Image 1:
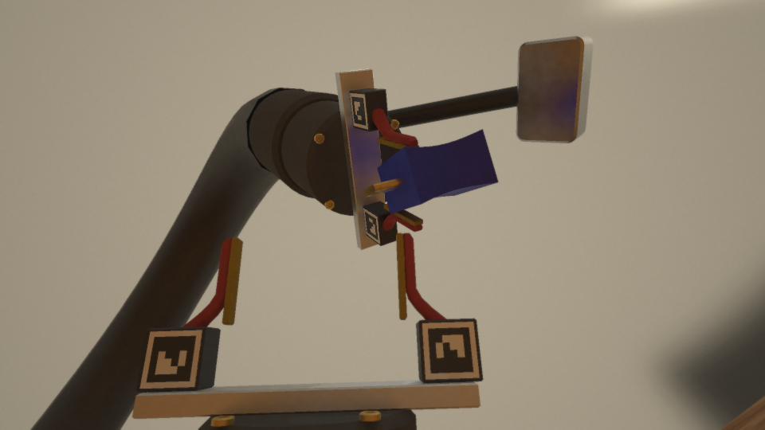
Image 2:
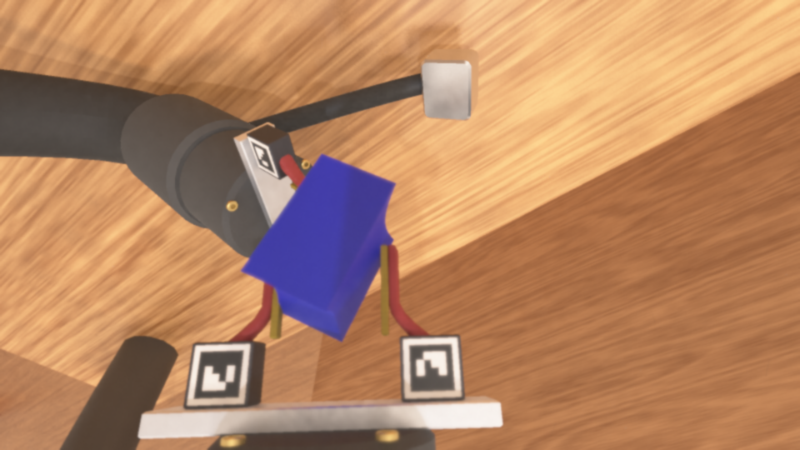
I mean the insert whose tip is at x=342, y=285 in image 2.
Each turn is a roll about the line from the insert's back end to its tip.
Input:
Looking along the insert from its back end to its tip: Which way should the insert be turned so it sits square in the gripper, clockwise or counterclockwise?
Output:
Counterclockwise
